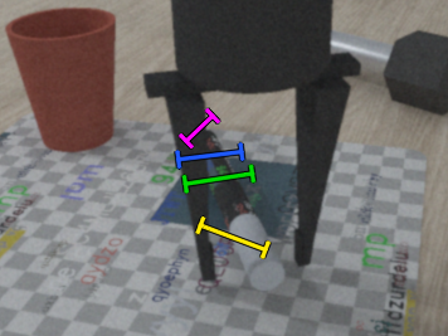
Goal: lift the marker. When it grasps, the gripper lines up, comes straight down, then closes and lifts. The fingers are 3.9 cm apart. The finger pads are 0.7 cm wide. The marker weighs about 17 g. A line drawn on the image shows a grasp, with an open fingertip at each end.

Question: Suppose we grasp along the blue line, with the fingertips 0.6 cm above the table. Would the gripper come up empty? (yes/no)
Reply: no
